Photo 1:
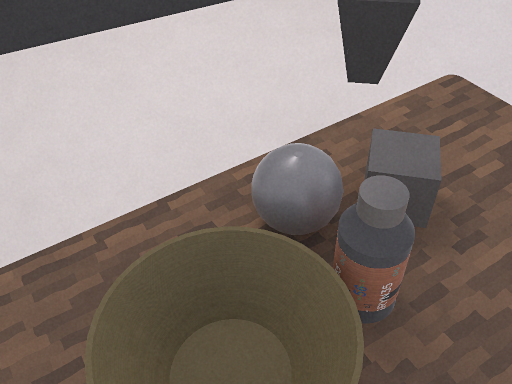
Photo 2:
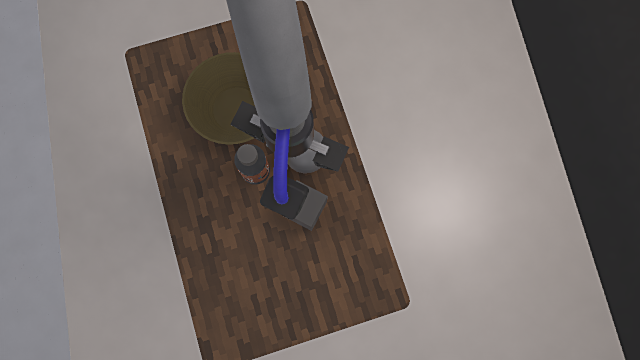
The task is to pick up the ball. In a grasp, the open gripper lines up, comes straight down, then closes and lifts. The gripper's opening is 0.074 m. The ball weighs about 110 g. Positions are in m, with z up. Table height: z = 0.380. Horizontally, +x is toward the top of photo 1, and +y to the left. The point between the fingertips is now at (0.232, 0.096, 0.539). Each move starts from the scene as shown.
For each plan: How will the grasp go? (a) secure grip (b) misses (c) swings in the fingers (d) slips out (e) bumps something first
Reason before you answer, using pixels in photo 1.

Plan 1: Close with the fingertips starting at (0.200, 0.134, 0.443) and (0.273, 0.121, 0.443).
Open fingertips: (297, 199) and (308, 132)
Their height above the table: 0.063 m
Way in: clear.
The fingers overlap it by 0.007 m from their tips.
They meet a corner or a slope.
That's too steep for friction to hold.
Answer: d

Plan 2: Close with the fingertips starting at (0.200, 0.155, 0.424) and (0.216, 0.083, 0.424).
Open fingertips: (265, 219) and (365, 200)
Their height above the table: 0.044 m
Way in: clear.
The fingers overlap it by 0.015 m from their tips.
They meet a corner or a slope.
That's too steep for friction to hold.
Answer: d
